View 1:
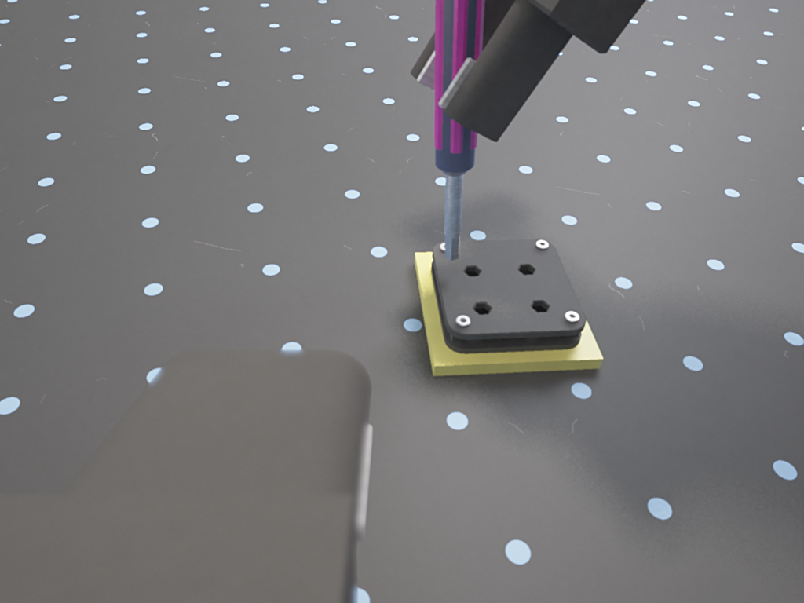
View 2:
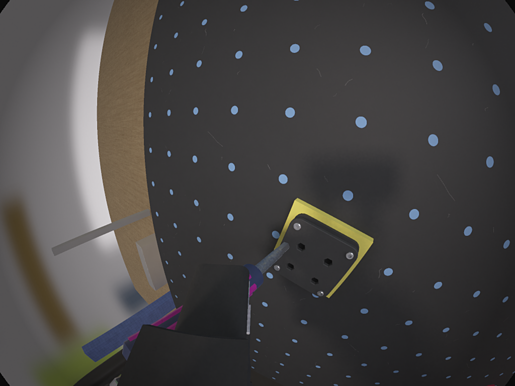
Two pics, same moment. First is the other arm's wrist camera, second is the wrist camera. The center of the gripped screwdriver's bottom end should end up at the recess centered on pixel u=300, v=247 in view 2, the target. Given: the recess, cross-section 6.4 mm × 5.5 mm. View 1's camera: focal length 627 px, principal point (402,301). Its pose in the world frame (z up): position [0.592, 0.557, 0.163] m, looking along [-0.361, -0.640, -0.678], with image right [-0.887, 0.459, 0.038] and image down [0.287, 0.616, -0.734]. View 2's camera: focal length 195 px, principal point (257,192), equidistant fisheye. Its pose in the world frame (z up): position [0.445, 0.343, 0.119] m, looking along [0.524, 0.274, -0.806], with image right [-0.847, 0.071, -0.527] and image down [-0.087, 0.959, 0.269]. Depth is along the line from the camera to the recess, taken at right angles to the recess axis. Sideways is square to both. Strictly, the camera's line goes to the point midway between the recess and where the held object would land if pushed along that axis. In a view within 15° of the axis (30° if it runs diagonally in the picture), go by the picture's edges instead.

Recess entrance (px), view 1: (472,271)
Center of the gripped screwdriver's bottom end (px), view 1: (451,256)
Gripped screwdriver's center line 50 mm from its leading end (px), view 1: (455,125)
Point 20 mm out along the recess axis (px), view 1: (478,227)
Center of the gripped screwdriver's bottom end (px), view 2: (285,245)
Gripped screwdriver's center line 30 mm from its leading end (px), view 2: (260,268)
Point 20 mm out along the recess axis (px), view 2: (288,264)
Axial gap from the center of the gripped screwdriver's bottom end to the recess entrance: 7 mm
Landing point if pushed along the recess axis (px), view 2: (290,240)
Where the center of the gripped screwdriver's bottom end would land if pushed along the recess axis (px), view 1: (450,271)
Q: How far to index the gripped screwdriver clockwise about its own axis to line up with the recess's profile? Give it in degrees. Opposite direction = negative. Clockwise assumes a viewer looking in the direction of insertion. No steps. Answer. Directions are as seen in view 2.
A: +16
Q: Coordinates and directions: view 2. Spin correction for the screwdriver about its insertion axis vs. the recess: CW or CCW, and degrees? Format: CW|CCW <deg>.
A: CW 16
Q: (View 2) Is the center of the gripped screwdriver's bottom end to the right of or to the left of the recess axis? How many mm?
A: Left, 8 mm
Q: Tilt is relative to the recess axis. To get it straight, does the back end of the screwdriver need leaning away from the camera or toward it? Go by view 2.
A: Away from the camera
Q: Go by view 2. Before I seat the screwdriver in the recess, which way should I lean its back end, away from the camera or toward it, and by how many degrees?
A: Away from the camera, by 3 degrees.
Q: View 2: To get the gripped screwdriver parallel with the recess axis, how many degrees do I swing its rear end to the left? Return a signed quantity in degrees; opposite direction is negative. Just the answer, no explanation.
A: -4
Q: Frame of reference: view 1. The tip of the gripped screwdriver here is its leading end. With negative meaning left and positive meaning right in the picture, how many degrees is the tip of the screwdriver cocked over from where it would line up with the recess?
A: 4°
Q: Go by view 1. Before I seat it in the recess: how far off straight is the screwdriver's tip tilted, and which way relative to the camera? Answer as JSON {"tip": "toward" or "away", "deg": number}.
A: {"tip": "toward", "deg": 3}
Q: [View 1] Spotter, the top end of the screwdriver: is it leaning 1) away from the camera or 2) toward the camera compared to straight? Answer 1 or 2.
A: 1
